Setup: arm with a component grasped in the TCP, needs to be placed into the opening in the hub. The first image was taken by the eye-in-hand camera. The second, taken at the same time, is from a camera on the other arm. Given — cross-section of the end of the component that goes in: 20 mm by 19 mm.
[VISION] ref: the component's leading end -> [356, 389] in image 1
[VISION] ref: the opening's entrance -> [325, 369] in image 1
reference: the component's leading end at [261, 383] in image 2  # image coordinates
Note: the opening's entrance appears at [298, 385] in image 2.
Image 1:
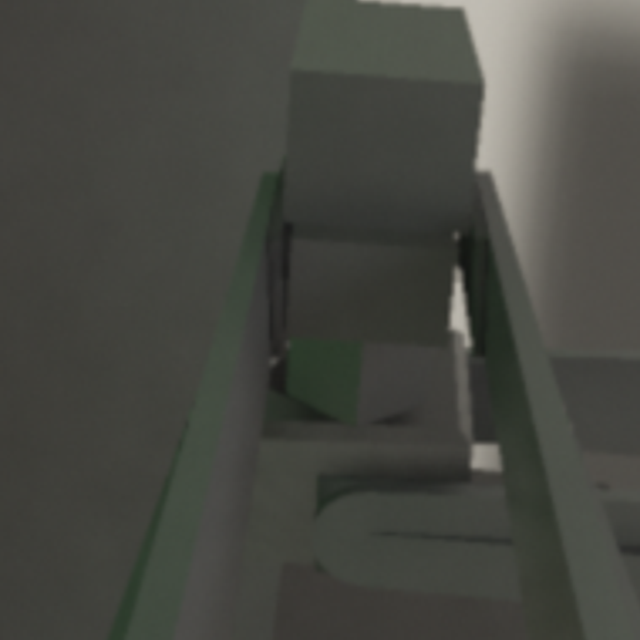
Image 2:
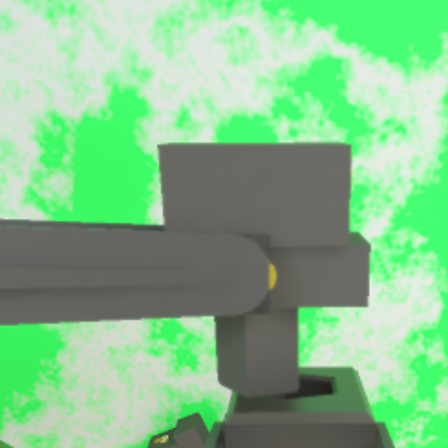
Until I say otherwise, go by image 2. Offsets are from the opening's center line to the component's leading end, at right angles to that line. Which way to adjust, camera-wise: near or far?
Far.
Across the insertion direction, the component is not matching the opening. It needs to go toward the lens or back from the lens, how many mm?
Back from the lens, 5 mm.
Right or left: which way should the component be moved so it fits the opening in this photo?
right
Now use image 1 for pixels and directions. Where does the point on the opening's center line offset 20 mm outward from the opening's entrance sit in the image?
[327, 249]
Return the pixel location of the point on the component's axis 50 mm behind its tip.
[385, 56]
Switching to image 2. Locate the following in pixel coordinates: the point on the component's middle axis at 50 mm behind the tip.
[256, 158]
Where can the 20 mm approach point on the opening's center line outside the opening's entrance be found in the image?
[297, 304]
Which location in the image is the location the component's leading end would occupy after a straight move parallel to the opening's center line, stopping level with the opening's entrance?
[262, 391]
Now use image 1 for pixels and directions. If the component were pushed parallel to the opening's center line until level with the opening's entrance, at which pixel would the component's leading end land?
[356, 401]
